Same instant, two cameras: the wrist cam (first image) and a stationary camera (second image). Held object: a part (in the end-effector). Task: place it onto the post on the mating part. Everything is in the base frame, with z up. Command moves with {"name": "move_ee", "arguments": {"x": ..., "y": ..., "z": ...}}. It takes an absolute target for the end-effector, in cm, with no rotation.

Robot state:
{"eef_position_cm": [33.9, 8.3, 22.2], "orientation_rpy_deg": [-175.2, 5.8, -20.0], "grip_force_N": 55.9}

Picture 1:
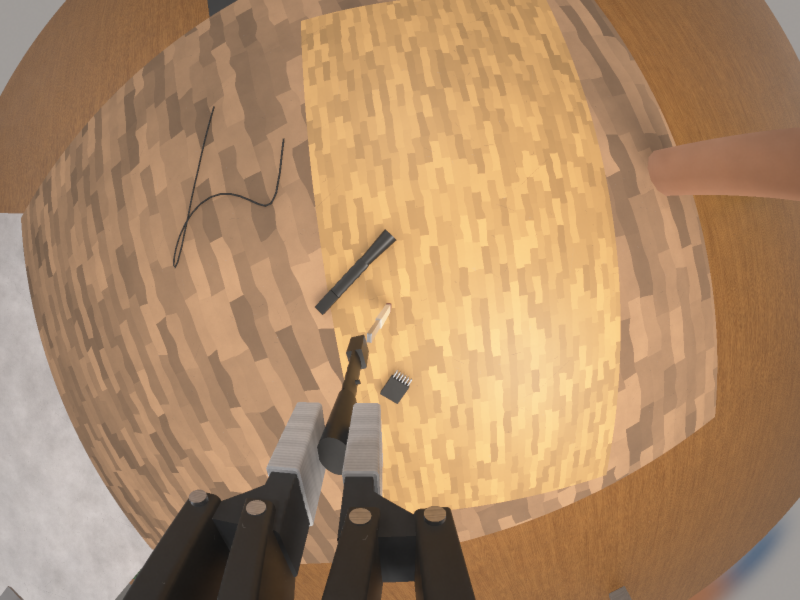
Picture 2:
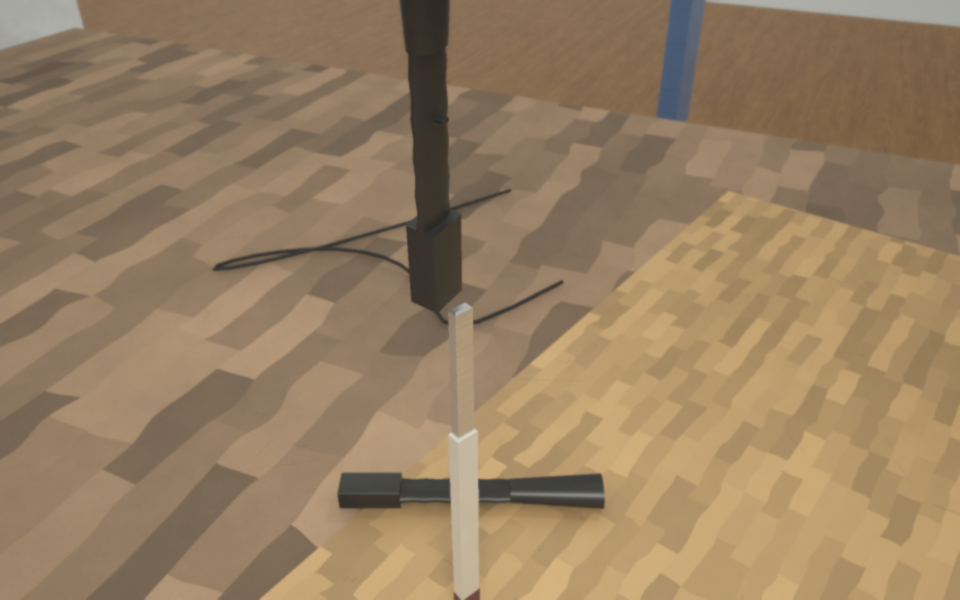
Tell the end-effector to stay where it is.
{"name": "move_ee", "arguments": {"x": 33.9, "y": 8.3, "z": 22.2}}
